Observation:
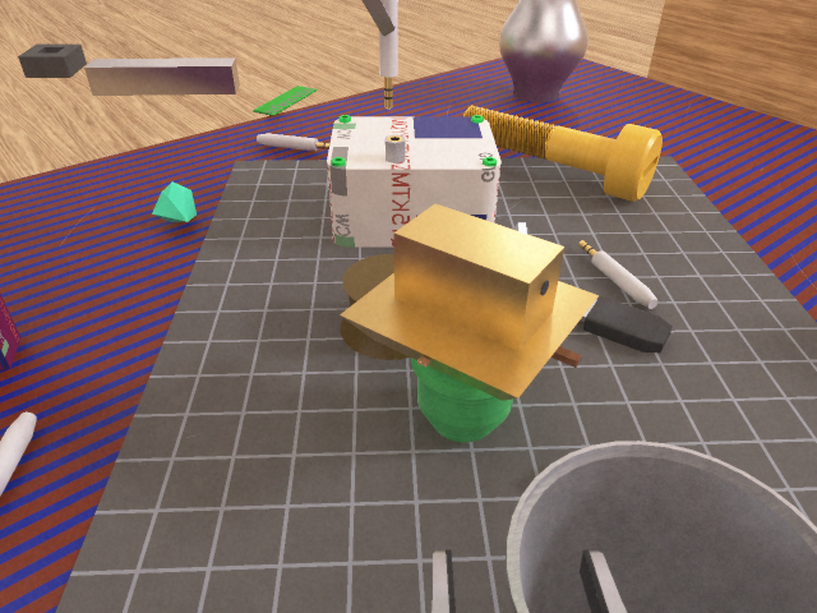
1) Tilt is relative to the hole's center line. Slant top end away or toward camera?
toward

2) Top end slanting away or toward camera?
away

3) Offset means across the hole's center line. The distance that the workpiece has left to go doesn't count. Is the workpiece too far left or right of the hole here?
left

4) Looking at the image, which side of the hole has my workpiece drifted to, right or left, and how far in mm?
Left, 2.8 mm
